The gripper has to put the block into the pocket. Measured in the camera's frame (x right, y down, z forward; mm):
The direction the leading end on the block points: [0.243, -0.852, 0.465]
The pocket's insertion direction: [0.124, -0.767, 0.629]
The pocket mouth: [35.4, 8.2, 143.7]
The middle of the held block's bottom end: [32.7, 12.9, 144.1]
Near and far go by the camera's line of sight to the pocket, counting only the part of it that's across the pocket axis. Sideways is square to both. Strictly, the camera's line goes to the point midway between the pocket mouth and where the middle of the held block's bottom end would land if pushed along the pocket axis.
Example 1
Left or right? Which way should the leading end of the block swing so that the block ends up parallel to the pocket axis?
left

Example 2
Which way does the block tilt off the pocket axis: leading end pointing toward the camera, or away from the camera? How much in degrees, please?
toward, 9°

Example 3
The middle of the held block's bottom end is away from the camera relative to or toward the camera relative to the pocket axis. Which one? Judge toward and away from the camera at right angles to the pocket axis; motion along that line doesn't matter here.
away

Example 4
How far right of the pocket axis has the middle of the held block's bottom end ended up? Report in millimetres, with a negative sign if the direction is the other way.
-3
